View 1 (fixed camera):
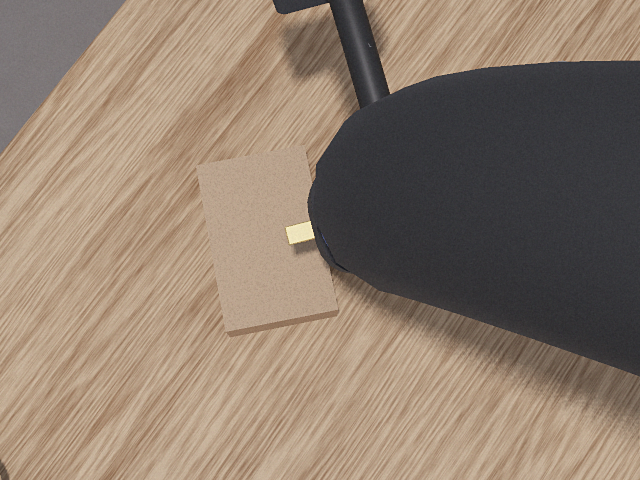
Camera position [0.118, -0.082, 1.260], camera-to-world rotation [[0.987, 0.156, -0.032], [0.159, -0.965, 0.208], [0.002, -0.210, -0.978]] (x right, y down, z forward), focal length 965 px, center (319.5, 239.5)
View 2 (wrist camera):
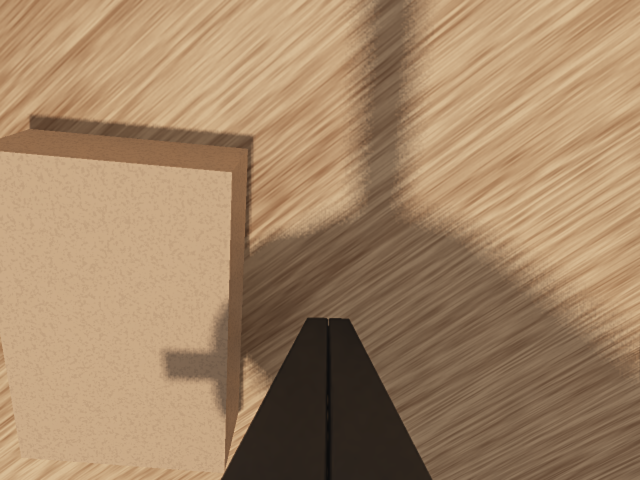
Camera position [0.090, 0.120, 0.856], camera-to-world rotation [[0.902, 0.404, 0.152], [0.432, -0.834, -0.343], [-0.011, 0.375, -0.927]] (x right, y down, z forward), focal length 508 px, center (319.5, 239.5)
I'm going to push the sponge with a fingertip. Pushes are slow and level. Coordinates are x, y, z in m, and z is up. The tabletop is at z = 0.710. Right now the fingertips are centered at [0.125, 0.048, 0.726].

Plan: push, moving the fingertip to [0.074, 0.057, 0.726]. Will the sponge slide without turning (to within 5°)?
No
